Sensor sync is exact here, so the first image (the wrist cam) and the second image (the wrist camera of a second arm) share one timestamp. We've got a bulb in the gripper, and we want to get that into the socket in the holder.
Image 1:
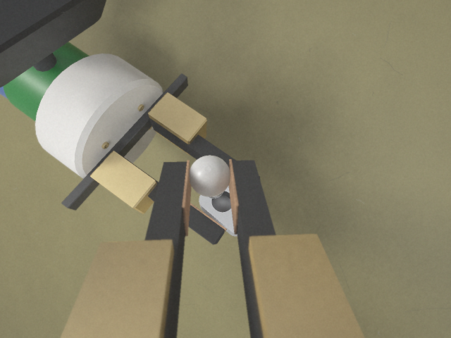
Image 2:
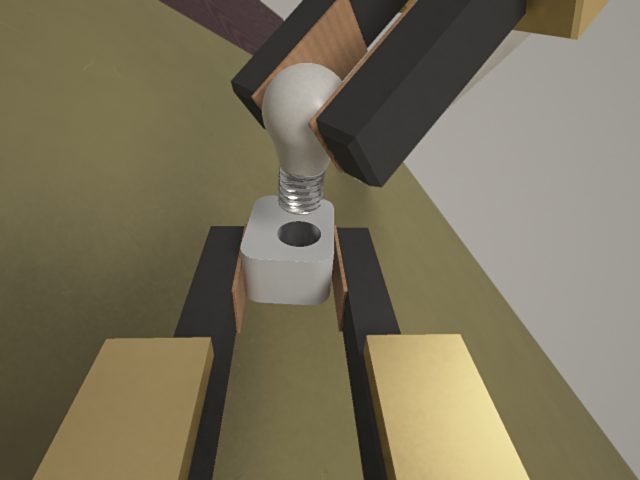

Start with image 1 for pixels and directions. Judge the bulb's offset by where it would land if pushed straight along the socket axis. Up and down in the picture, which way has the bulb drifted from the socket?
Up
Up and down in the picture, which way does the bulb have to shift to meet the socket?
Down
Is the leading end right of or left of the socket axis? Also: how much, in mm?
Left, 5.5 mm
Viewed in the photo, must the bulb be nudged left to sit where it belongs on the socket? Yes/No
No
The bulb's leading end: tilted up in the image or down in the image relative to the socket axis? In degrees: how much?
0°
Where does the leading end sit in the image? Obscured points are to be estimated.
(213, 188)
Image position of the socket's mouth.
(222, 201)
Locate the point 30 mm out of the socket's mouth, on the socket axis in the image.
(224, 189)
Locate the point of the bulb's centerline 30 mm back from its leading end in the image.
(208, 172)
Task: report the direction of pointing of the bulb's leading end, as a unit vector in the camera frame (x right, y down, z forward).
[0.04, 0.32, 0.95]
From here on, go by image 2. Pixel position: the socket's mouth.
(299, 233)
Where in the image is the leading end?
(299, 202)
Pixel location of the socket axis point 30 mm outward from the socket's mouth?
(301, 139)
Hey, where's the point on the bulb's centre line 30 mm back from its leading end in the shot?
(309, 88)
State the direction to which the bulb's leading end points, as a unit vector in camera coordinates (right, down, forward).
[-0.10, 0.75, 0.65]
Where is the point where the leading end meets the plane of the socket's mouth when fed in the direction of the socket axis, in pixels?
(298, 247)
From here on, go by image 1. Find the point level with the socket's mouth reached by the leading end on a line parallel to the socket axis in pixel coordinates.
(213, 194)
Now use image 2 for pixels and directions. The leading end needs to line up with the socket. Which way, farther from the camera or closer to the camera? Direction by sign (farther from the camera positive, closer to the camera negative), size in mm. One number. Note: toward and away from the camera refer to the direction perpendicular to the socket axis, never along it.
6.9
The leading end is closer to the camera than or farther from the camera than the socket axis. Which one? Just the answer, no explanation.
Closer
